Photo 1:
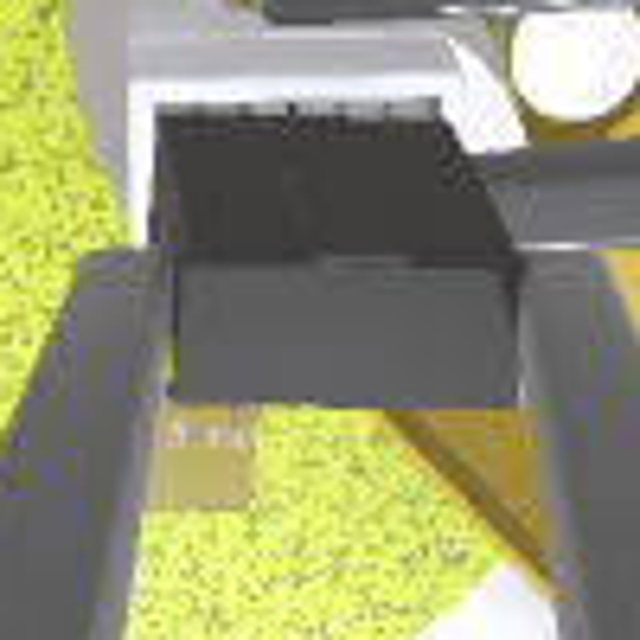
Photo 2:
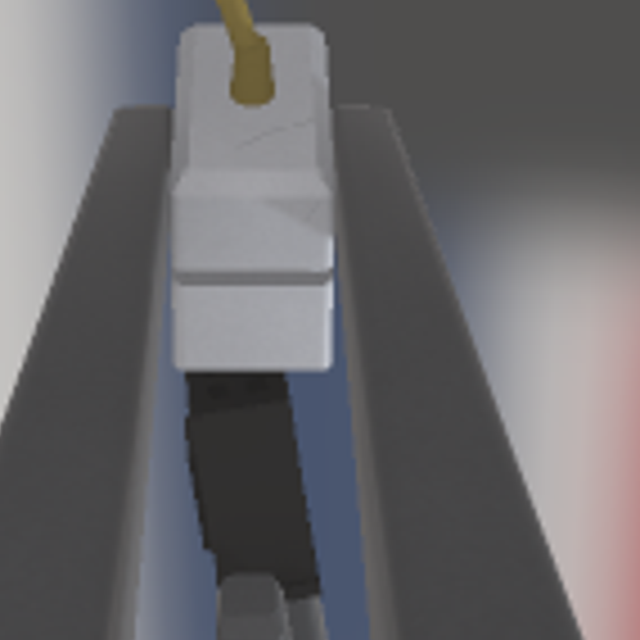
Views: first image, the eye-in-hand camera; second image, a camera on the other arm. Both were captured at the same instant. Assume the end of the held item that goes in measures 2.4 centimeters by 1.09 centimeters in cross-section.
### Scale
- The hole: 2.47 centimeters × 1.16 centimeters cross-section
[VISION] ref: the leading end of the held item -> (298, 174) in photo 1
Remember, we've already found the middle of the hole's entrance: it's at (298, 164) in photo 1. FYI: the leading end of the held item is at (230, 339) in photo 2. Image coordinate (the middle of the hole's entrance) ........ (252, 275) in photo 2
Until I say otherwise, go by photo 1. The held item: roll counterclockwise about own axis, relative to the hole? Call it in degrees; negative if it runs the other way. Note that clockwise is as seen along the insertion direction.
-5.7
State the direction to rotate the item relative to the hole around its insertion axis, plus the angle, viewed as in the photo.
counterclockwise, 5.7°
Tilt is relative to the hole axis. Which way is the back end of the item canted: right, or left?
It's canted right.
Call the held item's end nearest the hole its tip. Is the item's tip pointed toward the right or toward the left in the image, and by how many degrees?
Toward the left, 4.4°
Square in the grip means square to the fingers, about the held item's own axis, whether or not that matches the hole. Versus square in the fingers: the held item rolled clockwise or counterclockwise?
clockwise
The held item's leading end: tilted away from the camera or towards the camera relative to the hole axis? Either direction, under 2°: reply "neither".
towards
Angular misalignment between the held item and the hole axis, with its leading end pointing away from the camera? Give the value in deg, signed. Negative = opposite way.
-8.3
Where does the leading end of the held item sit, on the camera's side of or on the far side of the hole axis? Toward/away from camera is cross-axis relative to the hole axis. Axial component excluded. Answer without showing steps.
camera's side
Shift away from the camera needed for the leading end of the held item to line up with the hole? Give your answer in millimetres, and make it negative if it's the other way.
2.5
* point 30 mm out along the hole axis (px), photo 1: (321, 297)
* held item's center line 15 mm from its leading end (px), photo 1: (329, 262)
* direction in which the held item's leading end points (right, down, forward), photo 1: [-0.19, -0.35, 0.92]
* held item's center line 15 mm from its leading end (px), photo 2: (248, 445)
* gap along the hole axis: 9.6 mm
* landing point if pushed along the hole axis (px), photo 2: (230, 272)
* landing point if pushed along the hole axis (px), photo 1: (292, 137)
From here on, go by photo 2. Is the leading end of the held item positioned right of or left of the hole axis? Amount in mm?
2.4 mm left
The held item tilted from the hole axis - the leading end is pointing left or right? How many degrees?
7.4° left
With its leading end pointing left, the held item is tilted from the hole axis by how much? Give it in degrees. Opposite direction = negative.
7.4
